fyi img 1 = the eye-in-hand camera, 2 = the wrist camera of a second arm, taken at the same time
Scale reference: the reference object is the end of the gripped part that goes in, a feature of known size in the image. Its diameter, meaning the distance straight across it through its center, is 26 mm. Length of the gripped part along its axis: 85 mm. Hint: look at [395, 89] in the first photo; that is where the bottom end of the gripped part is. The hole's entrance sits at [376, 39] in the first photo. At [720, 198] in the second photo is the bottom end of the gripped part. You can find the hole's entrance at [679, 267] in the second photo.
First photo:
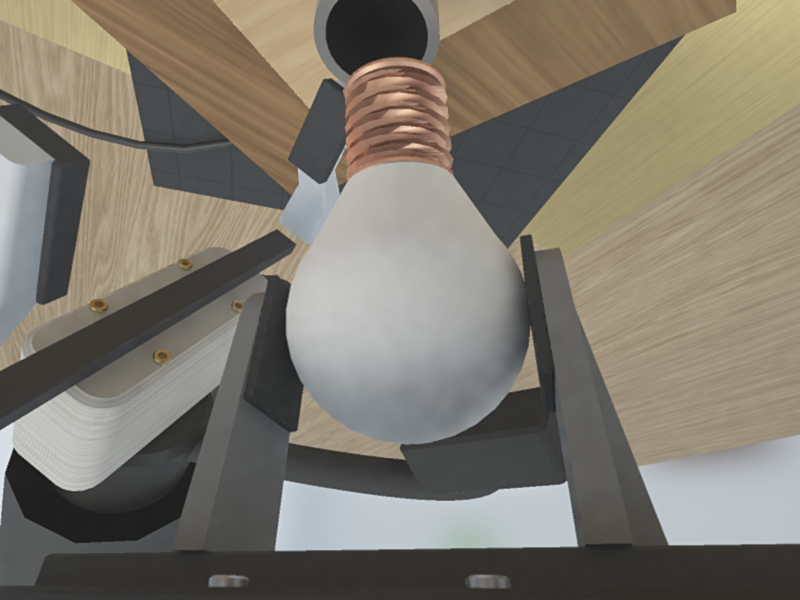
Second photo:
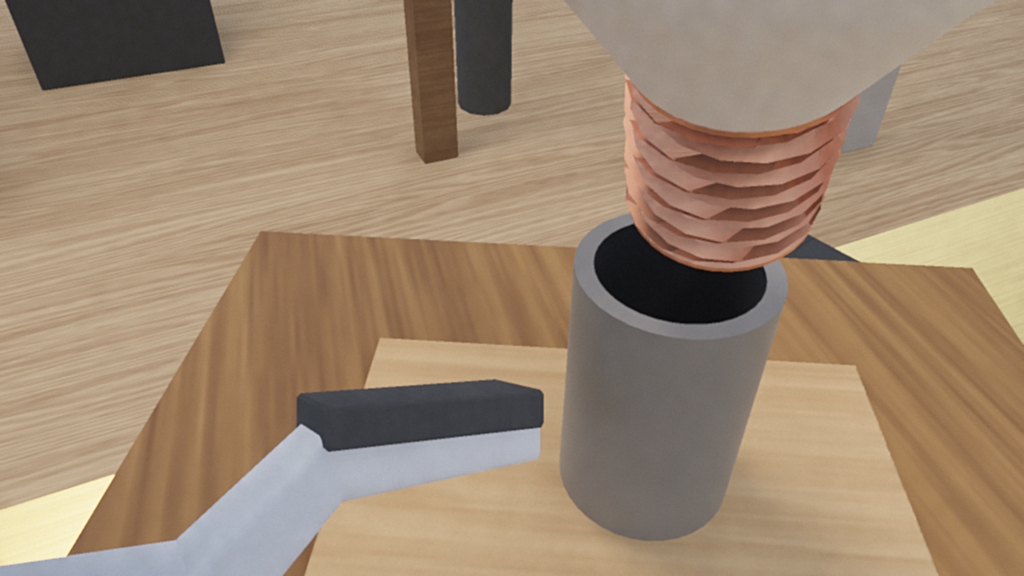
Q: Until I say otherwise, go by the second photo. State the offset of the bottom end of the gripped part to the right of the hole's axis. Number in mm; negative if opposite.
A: 3.8

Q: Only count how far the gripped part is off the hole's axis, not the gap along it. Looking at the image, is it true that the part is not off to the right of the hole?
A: No

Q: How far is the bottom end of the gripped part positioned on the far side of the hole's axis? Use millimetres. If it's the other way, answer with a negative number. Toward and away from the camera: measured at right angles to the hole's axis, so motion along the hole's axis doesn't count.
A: -4.3

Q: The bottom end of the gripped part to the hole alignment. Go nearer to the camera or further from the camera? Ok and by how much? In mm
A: further, 4.3 mm

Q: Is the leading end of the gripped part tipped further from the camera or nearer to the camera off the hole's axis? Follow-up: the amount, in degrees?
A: further, 19 degrees

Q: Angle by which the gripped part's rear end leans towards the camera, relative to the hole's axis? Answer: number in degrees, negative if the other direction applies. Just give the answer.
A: 19
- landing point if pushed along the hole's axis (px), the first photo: [395, 49]
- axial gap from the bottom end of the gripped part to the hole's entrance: 15.9 mm

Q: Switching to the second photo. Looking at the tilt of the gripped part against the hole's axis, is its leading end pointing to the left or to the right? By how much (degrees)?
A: right, 2 degrees
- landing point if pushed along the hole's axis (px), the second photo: [700, 288]
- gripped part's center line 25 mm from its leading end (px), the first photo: [400, 183]
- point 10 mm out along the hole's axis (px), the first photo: [375, 63]
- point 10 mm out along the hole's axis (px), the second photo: [689, 213]
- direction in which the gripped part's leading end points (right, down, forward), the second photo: [0.13, 0.54, 0.83]
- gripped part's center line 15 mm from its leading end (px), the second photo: [732, 118]
